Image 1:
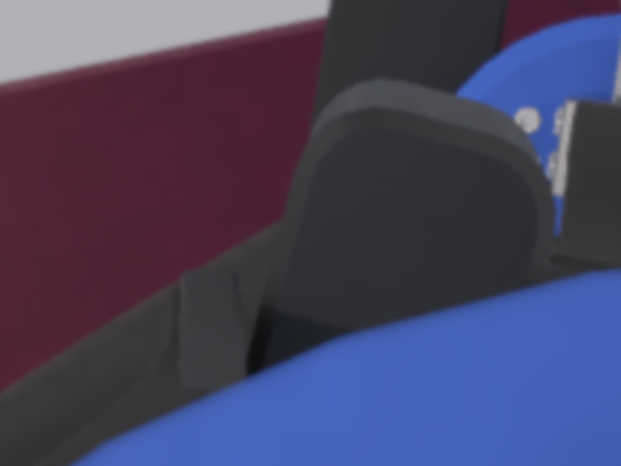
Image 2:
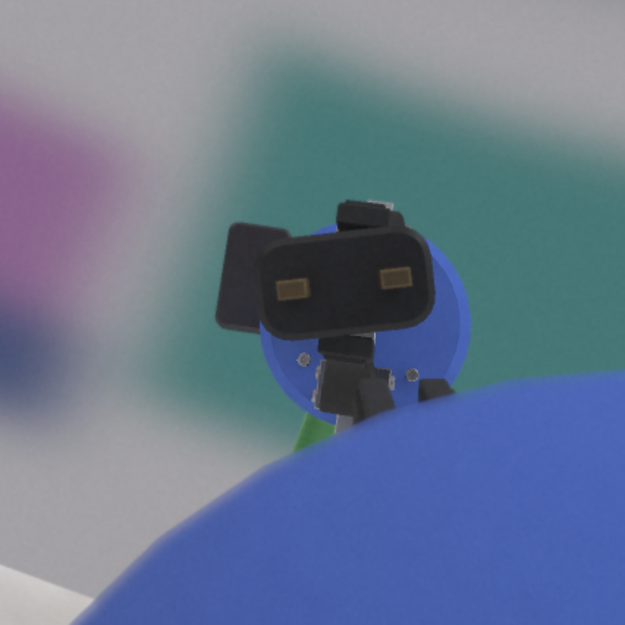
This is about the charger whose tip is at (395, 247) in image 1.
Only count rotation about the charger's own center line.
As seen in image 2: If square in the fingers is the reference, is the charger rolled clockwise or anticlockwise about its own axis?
anticlockwise
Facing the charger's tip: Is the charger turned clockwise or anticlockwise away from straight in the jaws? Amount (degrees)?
14.2 deg anticlockwise
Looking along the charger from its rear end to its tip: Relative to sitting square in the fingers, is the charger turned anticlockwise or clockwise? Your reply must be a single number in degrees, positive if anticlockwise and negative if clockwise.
-14.2
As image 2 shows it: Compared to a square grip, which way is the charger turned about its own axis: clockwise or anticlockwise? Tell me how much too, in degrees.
14.2 deg anticlockwise
